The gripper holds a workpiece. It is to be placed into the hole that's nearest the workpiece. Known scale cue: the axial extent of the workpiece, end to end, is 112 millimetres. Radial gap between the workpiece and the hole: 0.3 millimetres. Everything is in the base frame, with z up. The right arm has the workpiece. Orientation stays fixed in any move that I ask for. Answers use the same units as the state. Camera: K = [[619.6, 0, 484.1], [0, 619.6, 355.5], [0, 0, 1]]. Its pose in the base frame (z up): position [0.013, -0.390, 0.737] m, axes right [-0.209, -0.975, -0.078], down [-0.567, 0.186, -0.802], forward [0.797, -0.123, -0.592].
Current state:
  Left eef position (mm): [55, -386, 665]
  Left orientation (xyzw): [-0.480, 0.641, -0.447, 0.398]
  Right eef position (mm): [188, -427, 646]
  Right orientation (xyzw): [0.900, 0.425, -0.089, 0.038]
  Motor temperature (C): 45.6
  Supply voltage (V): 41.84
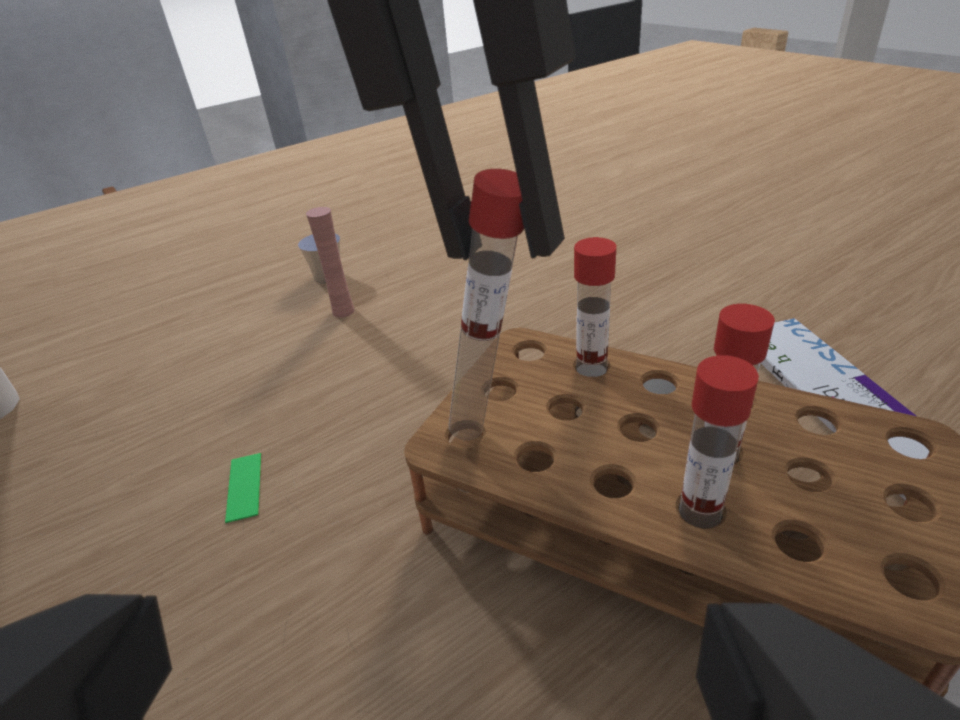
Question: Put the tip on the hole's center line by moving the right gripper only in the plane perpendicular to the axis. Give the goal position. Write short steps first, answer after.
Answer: Now at [188, -427, 646]
Move by [2, 0, 0]
x: 188 + 2 = 190
y: -427 + 0 = -427
z: 646 + 0 = 646
So: [190, -427, 646]
